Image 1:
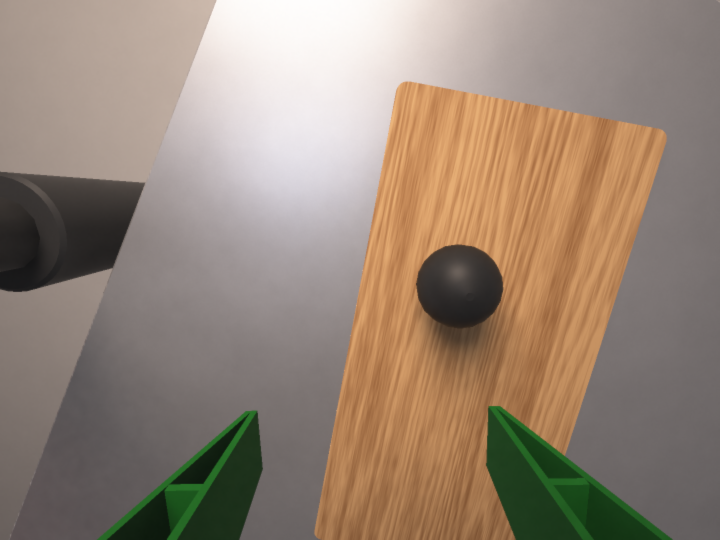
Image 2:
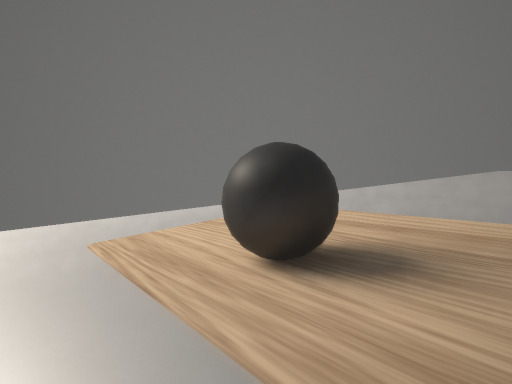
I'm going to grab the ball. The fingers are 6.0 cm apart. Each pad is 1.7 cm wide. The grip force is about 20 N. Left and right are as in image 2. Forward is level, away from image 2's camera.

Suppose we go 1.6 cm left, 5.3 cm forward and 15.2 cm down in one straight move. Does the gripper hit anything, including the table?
No
